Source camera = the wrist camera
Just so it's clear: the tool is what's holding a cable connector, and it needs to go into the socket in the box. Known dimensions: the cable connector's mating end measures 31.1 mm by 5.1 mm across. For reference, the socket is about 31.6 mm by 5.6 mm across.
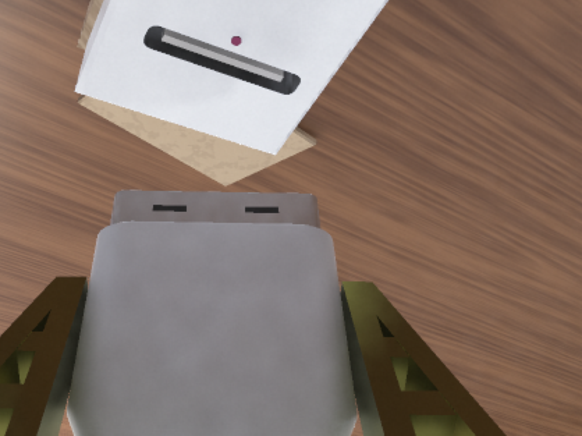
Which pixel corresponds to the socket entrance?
(223, 61)
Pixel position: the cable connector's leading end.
(215, 201)
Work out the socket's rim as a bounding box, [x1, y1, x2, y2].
[144, 25, 300, 94]
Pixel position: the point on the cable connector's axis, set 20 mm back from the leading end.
(213, 320)
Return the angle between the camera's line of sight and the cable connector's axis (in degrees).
51
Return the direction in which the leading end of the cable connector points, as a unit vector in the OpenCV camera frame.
[0.01, -0.67, 0.74]
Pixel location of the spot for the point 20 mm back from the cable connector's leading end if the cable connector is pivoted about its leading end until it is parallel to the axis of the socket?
(213, 320)
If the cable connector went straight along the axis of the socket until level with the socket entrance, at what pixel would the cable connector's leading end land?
(218, 66)
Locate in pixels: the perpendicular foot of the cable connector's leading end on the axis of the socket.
(222, 196)
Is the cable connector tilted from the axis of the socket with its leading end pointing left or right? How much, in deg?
0°
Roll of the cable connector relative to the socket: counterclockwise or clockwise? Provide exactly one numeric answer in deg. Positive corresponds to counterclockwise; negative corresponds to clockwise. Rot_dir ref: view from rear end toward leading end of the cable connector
23
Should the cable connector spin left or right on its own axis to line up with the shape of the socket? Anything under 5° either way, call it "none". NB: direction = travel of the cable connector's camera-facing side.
right
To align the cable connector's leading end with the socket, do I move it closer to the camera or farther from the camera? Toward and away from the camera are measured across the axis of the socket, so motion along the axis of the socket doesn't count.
closer
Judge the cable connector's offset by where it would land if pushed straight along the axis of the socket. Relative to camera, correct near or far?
Near
